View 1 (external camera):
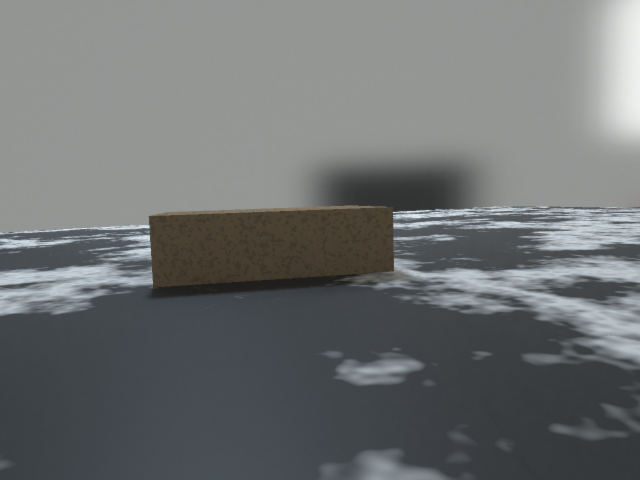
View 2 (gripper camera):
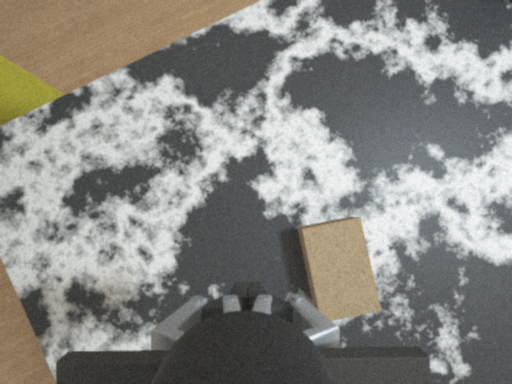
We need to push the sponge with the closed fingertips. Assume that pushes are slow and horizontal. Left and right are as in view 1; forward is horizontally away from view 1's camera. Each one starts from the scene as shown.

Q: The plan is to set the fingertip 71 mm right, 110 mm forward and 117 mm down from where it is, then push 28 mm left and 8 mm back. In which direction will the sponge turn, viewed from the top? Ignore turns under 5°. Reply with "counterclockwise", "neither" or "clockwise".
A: neither

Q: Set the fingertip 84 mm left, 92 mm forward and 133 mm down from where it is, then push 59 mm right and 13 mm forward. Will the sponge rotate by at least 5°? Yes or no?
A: Yes

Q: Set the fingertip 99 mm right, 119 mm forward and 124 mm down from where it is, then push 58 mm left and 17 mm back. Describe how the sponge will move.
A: It slides along with almost no turn.

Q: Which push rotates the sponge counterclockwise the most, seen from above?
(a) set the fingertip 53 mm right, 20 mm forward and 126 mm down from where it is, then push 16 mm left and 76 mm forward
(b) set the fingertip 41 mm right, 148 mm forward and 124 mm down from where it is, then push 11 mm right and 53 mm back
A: (a)

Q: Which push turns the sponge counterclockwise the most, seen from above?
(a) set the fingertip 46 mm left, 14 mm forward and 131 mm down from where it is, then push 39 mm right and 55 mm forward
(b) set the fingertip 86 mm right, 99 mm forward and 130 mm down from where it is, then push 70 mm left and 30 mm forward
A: (b)

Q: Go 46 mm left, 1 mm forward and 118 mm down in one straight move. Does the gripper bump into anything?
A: No
